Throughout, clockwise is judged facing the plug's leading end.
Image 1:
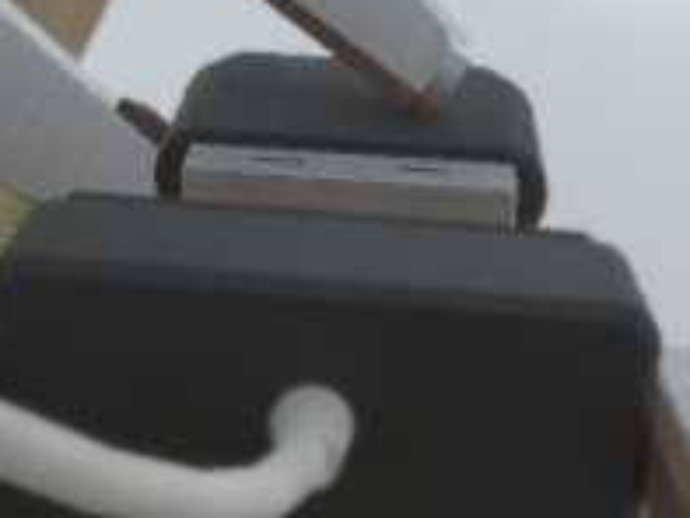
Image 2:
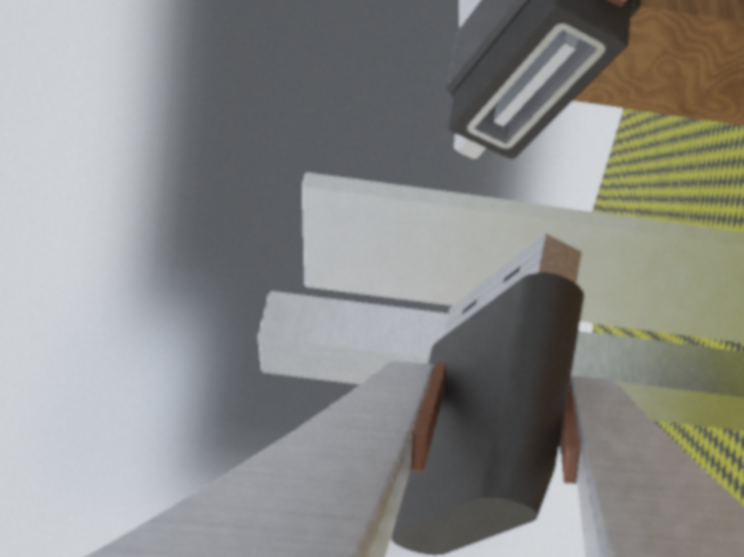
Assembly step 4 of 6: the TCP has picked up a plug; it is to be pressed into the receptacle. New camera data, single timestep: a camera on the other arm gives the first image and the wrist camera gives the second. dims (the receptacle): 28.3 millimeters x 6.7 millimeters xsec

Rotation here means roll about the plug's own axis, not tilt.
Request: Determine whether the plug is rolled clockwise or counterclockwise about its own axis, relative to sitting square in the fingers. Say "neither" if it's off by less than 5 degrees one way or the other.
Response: counterclockwise

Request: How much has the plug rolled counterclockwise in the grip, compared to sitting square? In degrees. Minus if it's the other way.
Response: 29
